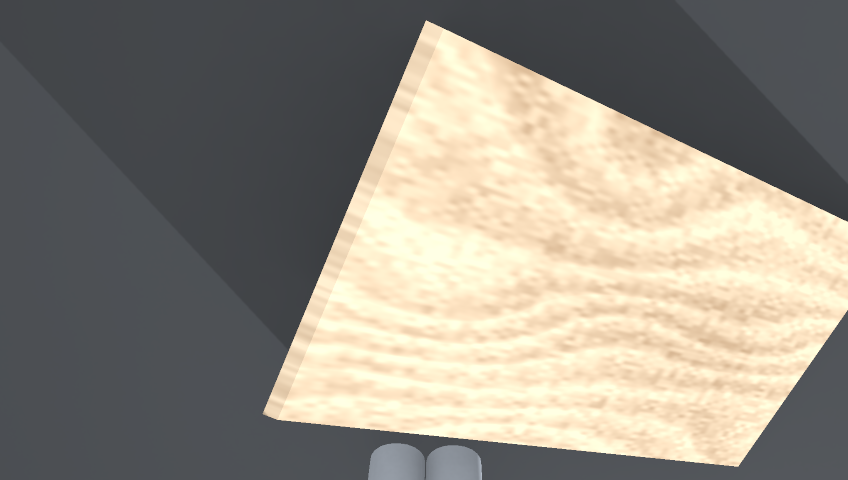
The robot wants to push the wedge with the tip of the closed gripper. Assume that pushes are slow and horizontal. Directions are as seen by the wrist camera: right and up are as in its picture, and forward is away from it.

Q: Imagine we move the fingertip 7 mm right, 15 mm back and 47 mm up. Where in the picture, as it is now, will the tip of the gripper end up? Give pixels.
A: (464, 216)

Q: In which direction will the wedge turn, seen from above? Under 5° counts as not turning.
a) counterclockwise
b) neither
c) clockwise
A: c

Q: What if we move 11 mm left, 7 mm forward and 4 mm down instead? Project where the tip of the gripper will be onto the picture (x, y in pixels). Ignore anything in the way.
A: (372, 468)

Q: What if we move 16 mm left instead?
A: (342, 457)
